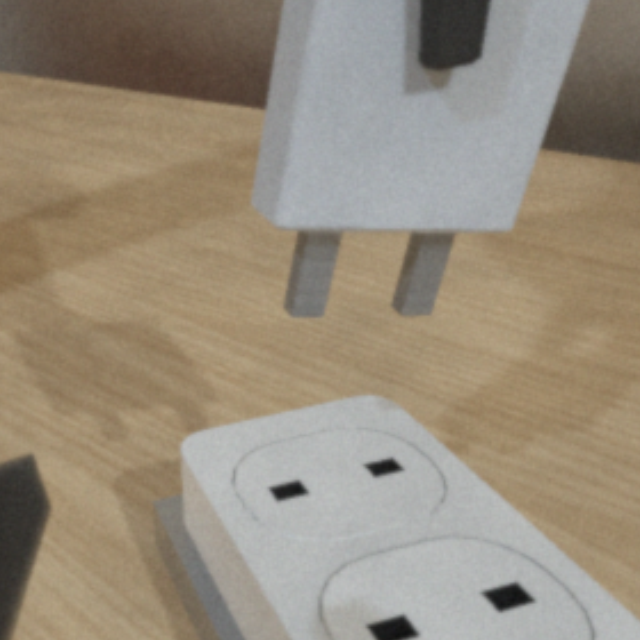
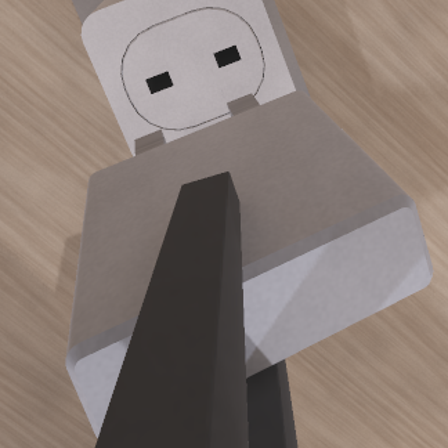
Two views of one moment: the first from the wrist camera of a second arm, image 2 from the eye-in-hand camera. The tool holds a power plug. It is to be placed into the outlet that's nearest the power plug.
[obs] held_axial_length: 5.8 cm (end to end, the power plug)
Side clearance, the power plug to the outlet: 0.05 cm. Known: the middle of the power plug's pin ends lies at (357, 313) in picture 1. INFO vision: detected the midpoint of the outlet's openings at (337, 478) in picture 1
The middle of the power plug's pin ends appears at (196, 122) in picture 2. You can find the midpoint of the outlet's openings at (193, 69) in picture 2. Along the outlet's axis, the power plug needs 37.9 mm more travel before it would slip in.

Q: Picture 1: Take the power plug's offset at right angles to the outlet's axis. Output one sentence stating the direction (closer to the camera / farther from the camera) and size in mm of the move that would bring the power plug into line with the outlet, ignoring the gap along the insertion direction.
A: Move it 0.8 mm closer to the camera.
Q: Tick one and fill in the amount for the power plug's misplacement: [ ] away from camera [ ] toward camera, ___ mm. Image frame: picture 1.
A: Away from camera, 0.8 mm
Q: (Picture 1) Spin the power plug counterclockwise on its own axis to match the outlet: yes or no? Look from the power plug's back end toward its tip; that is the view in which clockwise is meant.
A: yes
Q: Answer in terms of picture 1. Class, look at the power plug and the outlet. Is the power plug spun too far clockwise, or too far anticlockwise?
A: clockwise
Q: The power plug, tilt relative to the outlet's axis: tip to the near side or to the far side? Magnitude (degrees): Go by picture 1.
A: 3 degrees to the near side
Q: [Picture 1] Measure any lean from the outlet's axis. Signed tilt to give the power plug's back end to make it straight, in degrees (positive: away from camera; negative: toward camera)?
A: -3°
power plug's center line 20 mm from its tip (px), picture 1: (383, 207)
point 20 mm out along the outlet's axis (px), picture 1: (343, 397)
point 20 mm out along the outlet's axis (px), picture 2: (192, 95)
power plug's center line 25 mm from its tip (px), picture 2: (216, 178)
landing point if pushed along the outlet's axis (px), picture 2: (198, 67)
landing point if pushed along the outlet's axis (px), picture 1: (343, 477)
